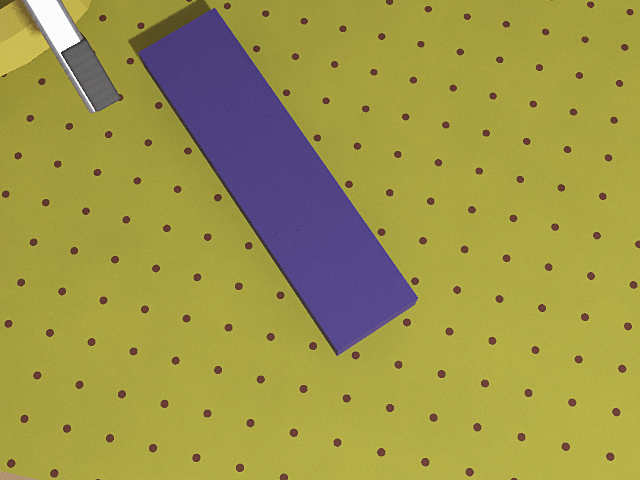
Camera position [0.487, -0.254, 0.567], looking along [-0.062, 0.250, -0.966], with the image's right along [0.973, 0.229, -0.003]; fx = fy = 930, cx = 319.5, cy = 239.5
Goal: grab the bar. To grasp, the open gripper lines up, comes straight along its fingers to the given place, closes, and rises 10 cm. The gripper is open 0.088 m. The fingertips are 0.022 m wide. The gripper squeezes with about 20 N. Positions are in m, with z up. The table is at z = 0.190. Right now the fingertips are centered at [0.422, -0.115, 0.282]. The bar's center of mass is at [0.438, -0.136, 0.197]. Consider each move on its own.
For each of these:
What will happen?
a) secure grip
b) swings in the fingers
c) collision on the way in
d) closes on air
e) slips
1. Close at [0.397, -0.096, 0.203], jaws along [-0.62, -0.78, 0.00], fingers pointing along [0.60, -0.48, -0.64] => a
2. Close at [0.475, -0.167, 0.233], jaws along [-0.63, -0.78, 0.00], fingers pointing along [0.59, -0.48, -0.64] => d
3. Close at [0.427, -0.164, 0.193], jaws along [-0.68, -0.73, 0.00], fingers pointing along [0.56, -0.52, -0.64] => c
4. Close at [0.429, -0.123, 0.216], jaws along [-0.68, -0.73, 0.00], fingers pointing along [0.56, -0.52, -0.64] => d
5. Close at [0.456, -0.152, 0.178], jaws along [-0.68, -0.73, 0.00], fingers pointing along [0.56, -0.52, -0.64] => c
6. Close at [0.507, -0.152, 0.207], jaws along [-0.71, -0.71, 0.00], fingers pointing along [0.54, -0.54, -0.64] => c
